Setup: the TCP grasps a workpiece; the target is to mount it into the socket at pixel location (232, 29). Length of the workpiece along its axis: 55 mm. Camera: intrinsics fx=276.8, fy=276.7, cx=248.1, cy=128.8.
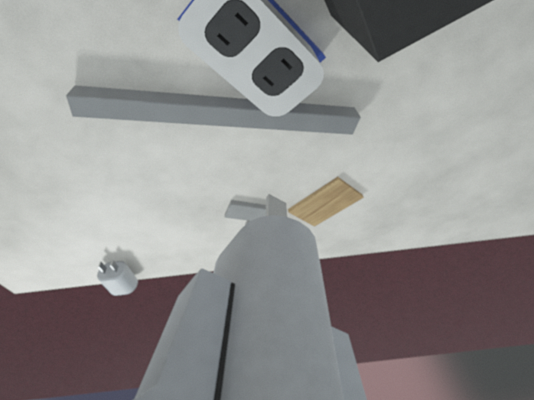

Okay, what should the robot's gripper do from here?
Swing the workpiece's tail end 4° to the right and 7° further from the camera, pivoting on its tip. Roll it 13° clockwise, as seen from its tail end. Move the workpiece 16.3 mm to the left and 36.3 mm nearer to the camera. Then guide it straight in.
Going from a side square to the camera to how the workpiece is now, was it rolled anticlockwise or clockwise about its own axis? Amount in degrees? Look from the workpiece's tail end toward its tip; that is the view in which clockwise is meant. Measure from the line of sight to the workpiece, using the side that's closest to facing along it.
Clockwise, 31°
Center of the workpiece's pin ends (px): (265, 212)
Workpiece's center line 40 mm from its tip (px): (260, 364)
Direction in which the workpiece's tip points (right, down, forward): [0.08, -0.44, 0.89]
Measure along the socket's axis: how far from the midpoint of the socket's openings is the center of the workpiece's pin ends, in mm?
Unclear from nearly end-on: roughly 63 to 78 mm. A side view would help.
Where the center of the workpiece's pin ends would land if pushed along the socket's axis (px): (260, 100)
